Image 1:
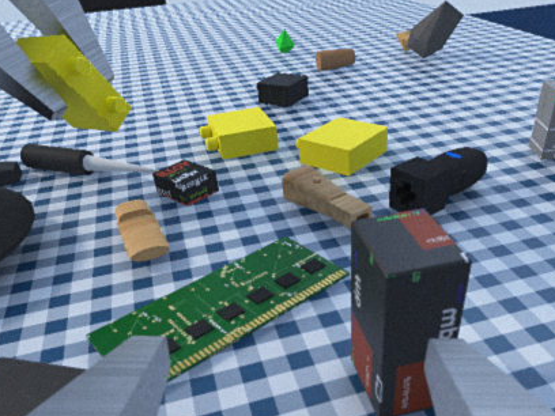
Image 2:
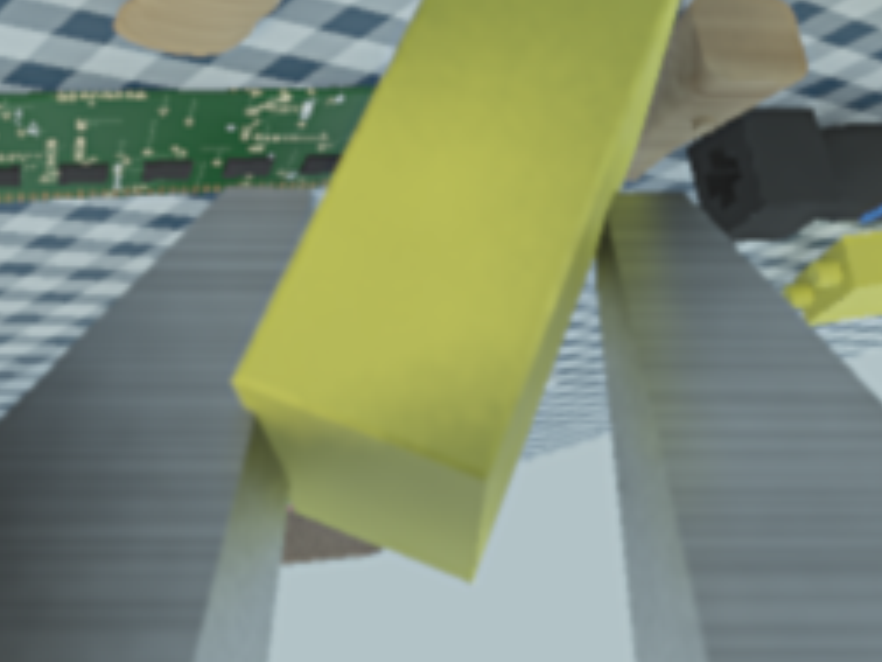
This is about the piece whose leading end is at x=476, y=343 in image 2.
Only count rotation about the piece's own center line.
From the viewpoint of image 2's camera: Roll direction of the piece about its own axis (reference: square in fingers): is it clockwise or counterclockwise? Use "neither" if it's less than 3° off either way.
clockwise

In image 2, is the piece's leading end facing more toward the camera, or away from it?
away
